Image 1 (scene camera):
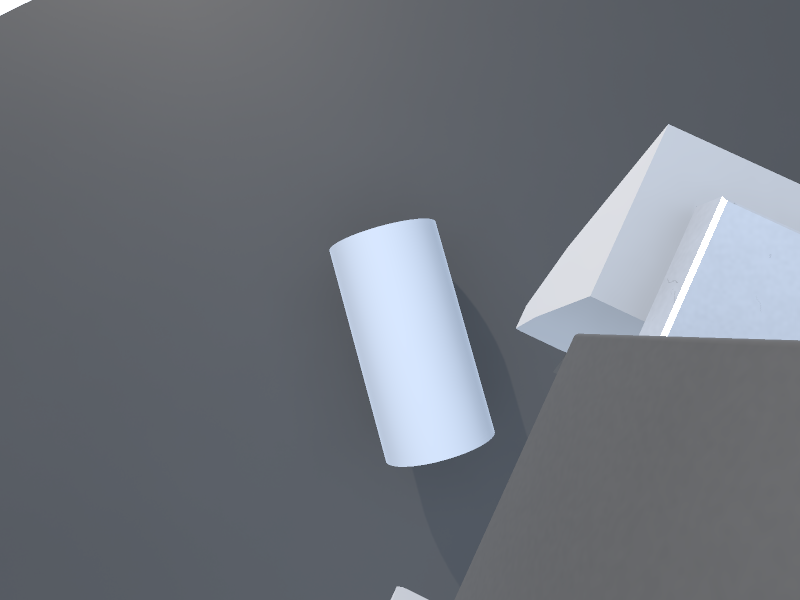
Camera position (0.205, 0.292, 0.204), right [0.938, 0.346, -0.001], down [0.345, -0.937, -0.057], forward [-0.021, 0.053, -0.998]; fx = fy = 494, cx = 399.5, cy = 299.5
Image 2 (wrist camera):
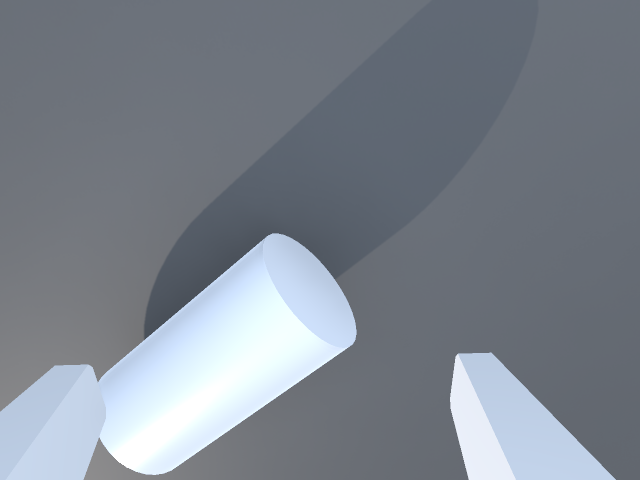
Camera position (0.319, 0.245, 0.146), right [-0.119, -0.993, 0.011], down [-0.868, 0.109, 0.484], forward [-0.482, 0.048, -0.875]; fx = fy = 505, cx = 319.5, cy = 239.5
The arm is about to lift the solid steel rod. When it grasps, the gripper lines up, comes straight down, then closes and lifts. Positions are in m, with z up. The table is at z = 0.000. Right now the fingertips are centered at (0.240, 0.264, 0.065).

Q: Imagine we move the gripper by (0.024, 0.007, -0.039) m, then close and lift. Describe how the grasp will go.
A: The fingers miss it, and close on air.

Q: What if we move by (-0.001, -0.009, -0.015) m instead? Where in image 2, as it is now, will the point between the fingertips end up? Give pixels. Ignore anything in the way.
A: (315, 339)

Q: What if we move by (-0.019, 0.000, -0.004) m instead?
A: (289, 429)

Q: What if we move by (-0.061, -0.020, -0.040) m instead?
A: (368, 421)

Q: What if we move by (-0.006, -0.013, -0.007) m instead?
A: (337, 375)
